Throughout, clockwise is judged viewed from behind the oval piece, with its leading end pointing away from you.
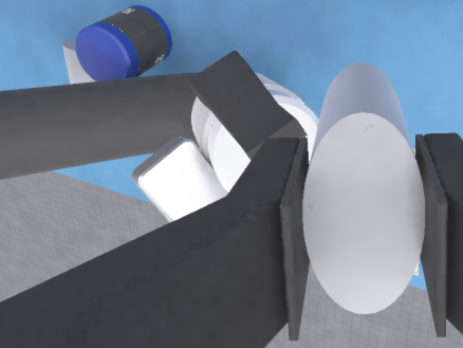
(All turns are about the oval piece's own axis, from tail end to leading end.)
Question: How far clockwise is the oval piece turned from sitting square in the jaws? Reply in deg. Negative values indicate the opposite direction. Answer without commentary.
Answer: 1

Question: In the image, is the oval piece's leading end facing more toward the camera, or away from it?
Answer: away

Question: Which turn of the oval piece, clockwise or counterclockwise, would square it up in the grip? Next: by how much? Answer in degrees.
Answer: counterclockwise, 1°
